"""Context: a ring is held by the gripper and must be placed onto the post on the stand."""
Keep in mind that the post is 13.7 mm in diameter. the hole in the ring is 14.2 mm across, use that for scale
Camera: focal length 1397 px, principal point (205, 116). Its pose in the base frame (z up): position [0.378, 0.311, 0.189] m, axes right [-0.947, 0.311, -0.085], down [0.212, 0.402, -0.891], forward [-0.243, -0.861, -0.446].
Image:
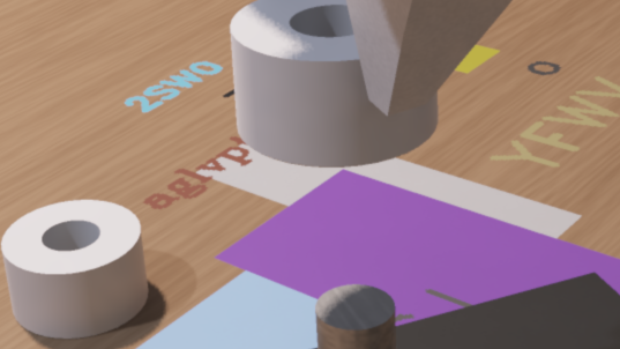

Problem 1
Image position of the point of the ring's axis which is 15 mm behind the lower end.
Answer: (333, 38)
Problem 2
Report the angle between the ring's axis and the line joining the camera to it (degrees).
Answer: 64°
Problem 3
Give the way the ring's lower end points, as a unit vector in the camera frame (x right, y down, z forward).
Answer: [0.07, 0.90, 0.42]
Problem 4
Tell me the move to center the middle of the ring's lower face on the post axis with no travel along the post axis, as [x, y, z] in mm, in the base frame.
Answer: [0.9, 6.5, 0.0]
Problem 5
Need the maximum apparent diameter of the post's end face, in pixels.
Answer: 80 px
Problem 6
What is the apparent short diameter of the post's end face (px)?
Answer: 46 px
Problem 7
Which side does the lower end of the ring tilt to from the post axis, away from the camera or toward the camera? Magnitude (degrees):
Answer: Toward, 1°
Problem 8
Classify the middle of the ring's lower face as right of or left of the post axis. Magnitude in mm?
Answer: Left, 2 mm
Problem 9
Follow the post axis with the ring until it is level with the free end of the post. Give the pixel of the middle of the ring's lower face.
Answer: (344, 286)
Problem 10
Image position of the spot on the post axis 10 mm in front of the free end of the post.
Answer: (352, 257)
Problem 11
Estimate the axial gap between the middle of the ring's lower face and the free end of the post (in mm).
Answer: 33 mm
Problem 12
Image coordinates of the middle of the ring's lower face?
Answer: (336, 122)
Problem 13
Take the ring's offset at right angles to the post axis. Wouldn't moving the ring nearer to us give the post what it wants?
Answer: Yes
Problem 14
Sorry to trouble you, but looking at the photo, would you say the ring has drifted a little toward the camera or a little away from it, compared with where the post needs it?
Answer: away
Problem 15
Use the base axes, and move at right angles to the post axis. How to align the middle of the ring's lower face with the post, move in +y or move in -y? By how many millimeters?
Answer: +y, 6 mm
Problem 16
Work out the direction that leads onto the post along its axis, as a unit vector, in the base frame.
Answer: [0.00, 0.00, -1.00]
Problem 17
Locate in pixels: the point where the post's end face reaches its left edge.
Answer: (315, 308)
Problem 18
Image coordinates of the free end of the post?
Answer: (355, 306)
